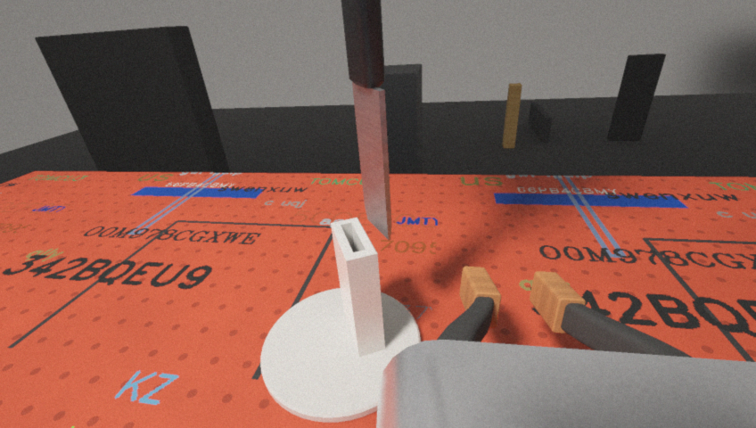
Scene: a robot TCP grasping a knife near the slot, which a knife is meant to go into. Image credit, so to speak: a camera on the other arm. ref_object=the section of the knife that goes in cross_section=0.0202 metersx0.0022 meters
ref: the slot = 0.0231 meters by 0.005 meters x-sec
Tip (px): (378, 229)
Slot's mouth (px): (352, 236)
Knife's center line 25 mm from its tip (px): (374, 175)
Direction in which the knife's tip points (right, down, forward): [0.07, 0.85, 0.52]
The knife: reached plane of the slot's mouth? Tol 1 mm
Yes
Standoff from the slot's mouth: 0.6 mm
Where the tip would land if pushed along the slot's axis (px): (378, 230)
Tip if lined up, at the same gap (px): (352, 235)
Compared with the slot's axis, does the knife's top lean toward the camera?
Yes
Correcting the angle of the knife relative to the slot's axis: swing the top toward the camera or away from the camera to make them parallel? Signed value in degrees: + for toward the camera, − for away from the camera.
-3
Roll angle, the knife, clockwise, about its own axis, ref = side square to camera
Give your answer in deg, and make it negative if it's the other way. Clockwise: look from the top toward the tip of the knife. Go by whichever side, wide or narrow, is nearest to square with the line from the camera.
-26
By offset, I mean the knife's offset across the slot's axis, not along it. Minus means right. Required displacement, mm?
11.4 mm
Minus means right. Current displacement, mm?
-11.4 mm
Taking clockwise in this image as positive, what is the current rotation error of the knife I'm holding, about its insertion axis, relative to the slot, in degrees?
-10°
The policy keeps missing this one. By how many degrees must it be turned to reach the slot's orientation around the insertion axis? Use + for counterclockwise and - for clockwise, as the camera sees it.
-10°
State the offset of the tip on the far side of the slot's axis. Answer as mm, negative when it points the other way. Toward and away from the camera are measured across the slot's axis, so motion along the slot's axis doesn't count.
2.8
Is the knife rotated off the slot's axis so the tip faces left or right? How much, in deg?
0 degrees
